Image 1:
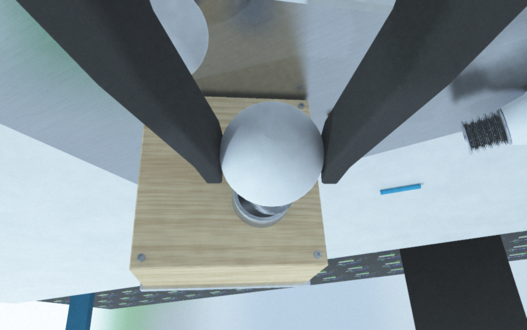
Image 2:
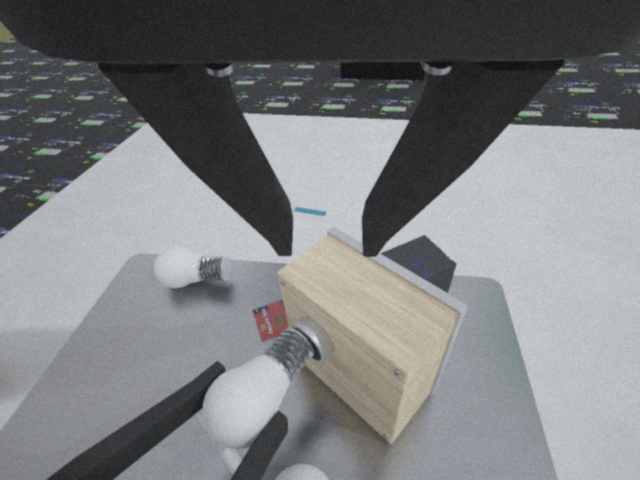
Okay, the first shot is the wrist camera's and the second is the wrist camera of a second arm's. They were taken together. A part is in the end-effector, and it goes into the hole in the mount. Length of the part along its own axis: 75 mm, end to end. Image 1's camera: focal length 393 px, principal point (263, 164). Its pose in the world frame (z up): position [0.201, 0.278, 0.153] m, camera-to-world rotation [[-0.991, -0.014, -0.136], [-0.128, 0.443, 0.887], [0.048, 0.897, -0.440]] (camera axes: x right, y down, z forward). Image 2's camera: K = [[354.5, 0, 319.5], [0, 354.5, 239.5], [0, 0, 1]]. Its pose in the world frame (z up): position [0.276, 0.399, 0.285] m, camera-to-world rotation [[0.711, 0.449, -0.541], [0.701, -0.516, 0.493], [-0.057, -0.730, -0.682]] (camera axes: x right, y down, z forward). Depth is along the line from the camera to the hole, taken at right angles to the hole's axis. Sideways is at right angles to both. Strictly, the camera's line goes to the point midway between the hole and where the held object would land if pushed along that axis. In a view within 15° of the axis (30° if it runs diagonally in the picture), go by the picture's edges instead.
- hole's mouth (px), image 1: (262, 193)
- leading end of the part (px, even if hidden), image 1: (271, 192)
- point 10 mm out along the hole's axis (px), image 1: (265, 186)
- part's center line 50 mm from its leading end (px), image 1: (271, 157)
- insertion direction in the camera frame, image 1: [-0.13, 0.44, 0.89]
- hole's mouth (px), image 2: (306, 344)
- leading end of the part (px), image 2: (299, 342)
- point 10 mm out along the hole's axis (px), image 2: (295, 354)
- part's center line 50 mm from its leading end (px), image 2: (246, 401)
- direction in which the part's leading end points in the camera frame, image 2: [0.59, -0.51, 0.63]
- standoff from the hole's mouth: 2.2 mm
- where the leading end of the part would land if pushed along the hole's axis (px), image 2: (301, 339)
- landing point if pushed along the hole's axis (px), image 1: (271, 194)

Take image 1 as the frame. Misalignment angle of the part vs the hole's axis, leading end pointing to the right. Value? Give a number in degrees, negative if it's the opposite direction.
6.2

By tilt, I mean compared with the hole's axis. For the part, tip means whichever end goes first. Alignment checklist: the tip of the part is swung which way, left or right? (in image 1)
right

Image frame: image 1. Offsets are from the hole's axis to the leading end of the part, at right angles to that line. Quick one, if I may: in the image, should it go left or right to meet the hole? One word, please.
left

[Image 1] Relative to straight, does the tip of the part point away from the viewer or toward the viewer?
away

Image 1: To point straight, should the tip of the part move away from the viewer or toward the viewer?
toward
